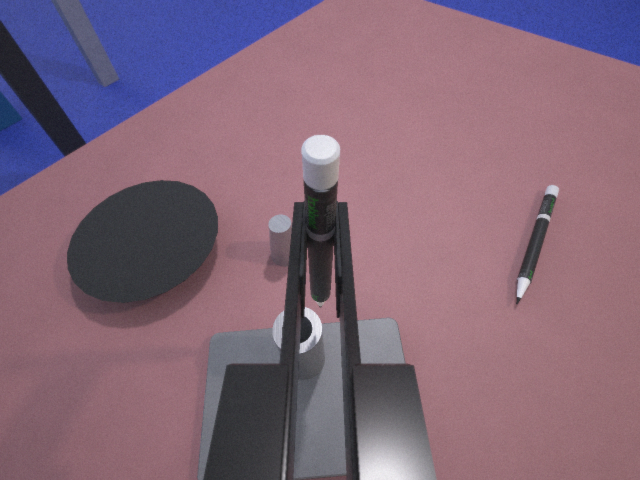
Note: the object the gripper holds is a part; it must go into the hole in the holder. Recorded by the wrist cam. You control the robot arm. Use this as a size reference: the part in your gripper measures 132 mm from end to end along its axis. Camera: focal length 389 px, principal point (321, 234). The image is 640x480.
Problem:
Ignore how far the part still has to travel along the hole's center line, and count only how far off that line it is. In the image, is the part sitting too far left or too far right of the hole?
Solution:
Right

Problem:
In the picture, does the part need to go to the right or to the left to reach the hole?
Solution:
It needs to go to the left.

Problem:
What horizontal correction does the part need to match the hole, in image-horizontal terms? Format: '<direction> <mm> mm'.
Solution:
left 15.4 mm

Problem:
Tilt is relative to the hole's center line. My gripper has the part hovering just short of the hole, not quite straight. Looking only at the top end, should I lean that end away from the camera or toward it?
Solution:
Away from the camera.

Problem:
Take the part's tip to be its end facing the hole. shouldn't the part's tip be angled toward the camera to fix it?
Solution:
yes

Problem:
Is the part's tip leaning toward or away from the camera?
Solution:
It's leaning away from the camera.

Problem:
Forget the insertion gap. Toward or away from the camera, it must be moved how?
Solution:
Toward the camera
